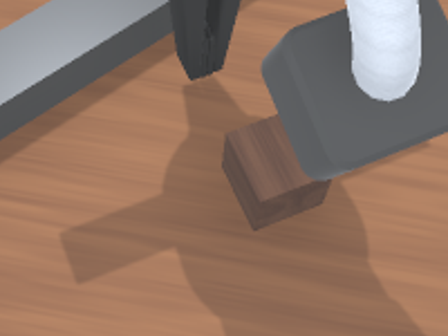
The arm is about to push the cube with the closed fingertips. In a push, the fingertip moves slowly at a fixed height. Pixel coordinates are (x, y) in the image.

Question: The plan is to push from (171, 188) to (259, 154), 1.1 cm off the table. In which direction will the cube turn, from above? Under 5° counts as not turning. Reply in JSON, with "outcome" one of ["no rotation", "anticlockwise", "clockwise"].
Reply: {"outcome": "clockwise"}
